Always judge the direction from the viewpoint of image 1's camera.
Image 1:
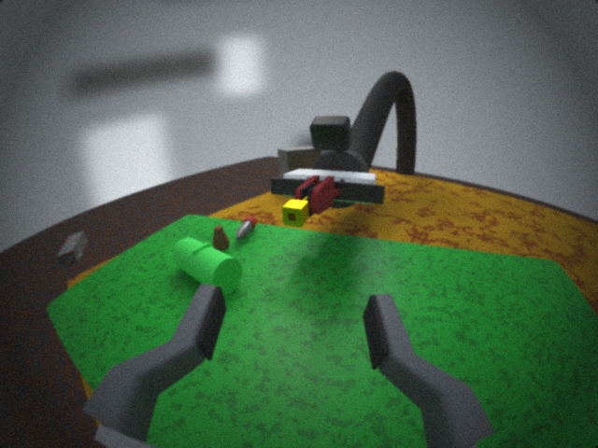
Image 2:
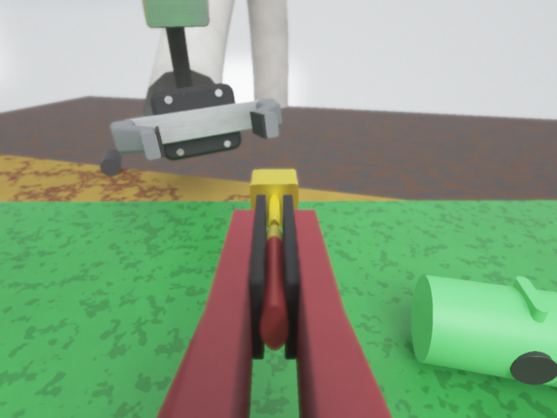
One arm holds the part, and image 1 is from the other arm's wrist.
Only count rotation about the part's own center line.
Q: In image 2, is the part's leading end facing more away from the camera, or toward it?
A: Away
